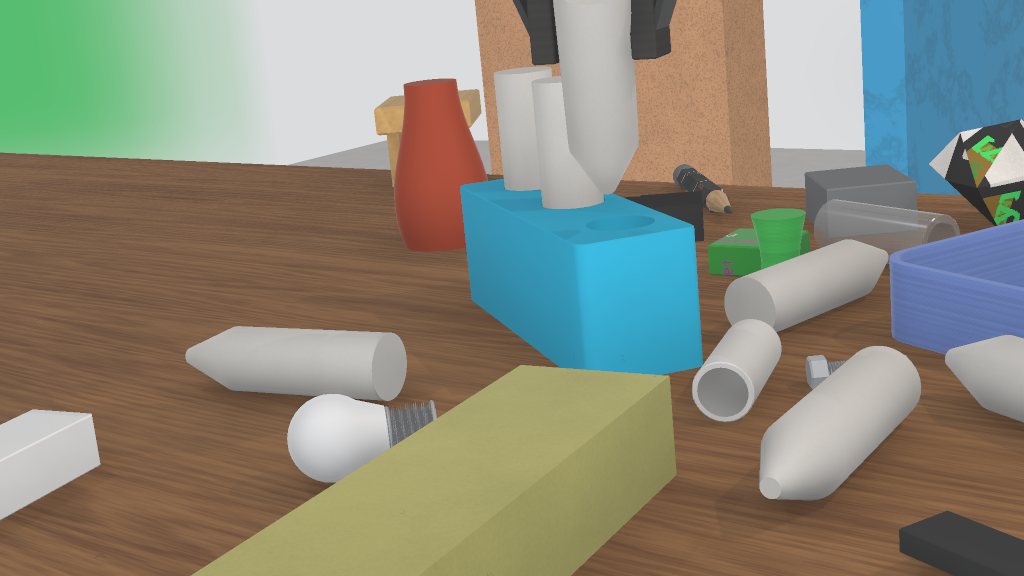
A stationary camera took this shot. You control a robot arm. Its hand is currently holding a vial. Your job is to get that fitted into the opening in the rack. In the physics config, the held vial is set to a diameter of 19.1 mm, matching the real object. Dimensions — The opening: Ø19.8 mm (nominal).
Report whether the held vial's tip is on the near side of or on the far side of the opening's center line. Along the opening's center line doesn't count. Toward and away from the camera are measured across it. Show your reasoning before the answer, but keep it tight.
Tip at [607, 188], opening at [620, 222]
Gap along the axis ≈ 11.6 mm
Pushed straight in, it lands at [610, 228]
Its miss has a component of 5.3 px to the near side
Scale that way ≈ 0.74 px/mm
Offset = 5.3 / 0.74 = 7.2 mm
Final answer: Near side
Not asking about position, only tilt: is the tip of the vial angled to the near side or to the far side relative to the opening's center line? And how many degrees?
33 deg to the far side
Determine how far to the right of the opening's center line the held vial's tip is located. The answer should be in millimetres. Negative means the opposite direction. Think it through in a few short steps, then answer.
Tip at [607, 188], opening at [620, 222]
Gap along the axis ≈ 11.6 mm
Pushed straight in, it lands at [610, 228]
Its miss has a component of 10.1 px left
Scale that way ≈ 3.54 px/mm
Offset = 10.1 / 3.54 = 2.9 mm
Final answer: -2.9
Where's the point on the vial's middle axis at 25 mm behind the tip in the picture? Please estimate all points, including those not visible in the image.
[601, 120]
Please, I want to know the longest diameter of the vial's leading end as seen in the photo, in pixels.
17
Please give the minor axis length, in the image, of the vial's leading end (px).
12
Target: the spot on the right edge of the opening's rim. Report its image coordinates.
[654, 220]
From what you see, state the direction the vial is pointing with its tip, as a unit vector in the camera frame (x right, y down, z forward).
[0.11, 0.68, 0.73]
